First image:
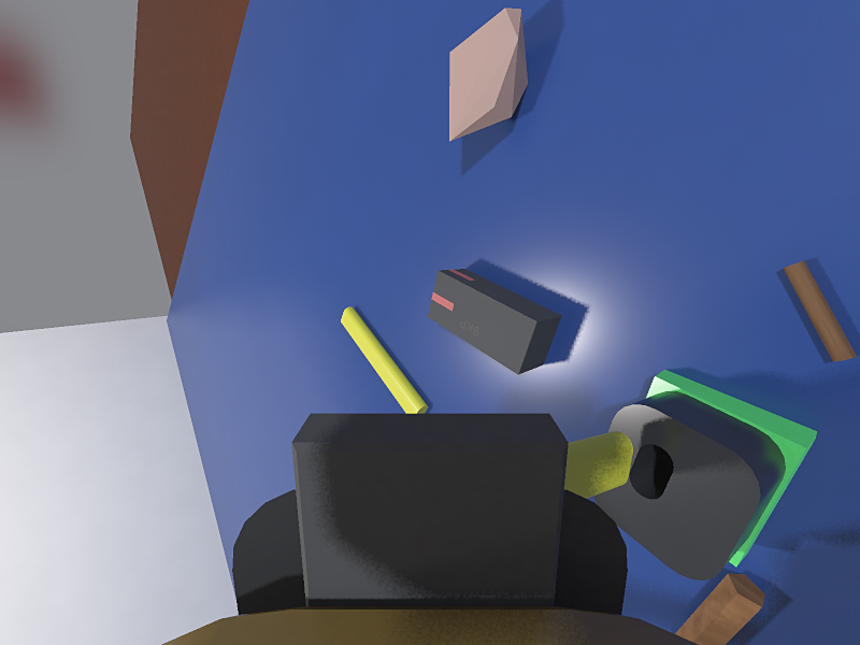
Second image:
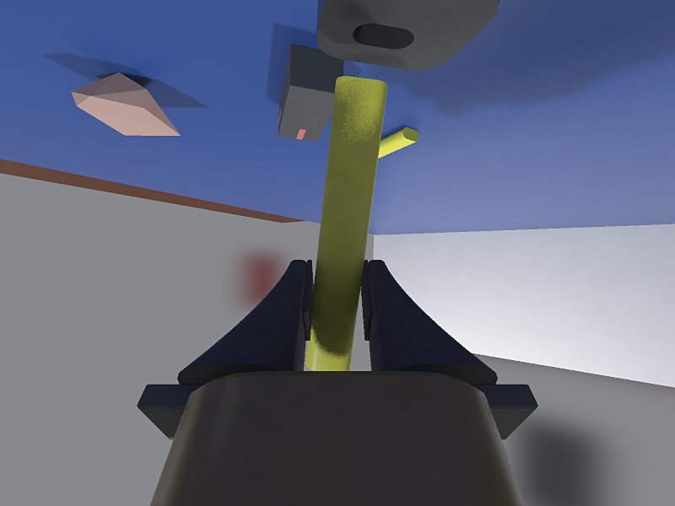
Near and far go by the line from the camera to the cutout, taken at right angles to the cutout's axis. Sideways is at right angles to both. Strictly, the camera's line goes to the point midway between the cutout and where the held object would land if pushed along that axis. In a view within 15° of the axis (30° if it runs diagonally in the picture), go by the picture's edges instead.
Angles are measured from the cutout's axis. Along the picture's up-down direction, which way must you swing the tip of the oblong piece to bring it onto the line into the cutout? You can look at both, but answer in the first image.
Upward
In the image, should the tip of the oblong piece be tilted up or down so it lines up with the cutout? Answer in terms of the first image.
up
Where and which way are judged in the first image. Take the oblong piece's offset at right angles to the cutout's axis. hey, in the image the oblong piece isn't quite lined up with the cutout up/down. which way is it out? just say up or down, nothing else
up
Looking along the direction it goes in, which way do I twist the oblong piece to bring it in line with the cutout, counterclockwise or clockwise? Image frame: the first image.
Twist it 11° clockwise.
